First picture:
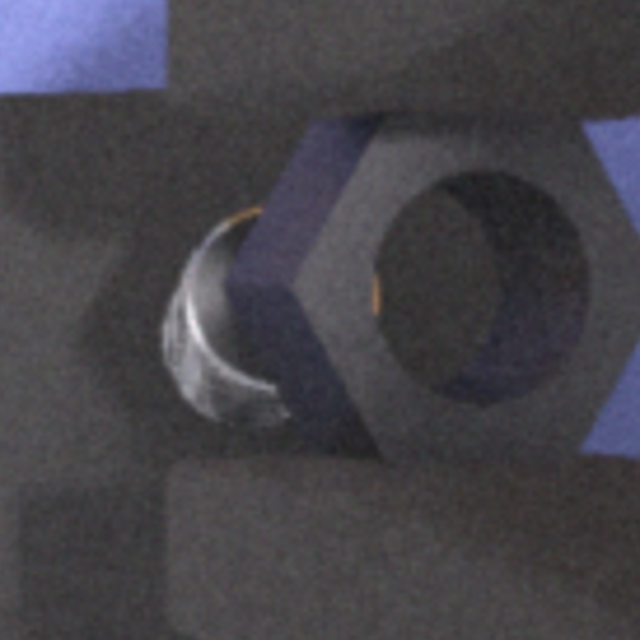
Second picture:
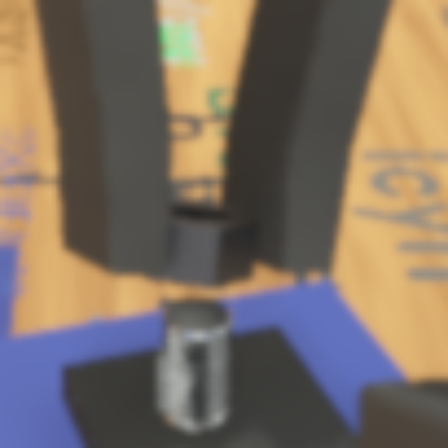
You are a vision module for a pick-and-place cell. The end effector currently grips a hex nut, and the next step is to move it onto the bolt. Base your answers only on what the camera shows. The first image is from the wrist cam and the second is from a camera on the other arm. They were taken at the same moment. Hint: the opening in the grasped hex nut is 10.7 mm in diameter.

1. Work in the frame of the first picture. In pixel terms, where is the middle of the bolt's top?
[282, 297]

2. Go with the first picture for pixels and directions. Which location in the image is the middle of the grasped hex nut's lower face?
[396, 287]

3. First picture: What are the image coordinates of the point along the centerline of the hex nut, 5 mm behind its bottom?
[445, 287]

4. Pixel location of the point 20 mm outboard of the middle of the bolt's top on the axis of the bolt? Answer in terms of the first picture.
[336, 219]

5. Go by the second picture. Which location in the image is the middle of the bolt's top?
[197, 314]

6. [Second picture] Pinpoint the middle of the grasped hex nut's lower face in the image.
[188, 272]

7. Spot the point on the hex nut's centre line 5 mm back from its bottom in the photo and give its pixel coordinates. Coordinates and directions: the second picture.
[191, 237]

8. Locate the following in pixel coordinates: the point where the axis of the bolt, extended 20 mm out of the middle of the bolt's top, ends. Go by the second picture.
[204, 189]

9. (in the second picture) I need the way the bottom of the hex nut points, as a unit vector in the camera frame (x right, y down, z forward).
[-0.09, 0.98, 0.16]

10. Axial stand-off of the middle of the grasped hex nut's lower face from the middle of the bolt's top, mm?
3.7 mm

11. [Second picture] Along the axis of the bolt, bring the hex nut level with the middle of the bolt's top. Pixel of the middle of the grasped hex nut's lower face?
[187, 294]

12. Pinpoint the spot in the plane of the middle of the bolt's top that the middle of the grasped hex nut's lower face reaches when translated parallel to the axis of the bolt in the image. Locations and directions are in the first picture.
[384, 300]

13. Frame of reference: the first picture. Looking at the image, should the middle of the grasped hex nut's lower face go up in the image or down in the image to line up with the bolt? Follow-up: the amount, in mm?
up, 0.2 mm

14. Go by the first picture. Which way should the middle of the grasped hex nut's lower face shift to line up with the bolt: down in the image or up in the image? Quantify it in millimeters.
up, 0.2 mm

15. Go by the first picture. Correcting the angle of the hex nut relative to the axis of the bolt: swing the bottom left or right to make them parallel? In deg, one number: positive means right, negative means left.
17.1

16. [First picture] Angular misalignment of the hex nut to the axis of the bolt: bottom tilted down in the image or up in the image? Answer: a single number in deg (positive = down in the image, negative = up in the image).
-9.6

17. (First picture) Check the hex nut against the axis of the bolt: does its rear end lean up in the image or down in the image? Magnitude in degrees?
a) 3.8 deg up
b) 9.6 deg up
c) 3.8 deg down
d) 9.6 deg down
d

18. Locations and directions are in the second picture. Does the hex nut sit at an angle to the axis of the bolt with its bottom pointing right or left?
left
